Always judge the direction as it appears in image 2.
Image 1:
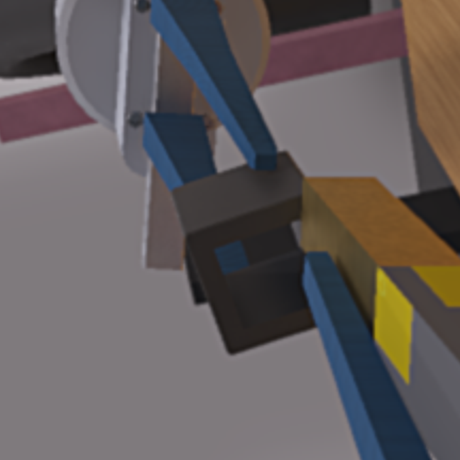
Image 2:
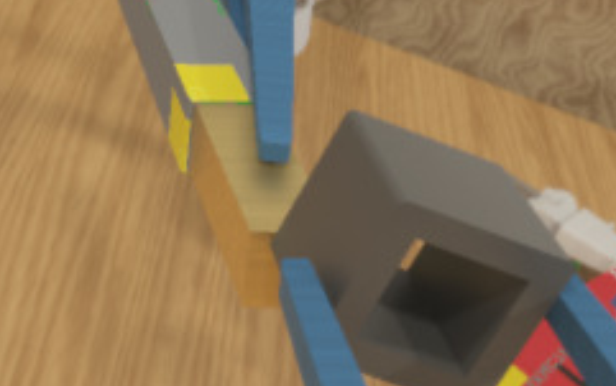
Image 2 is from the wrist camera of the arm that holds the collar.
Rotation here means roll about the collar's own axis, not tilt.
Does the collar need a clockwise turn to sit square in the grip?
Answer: No
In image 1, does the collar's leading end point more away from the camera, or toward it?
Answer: Toward
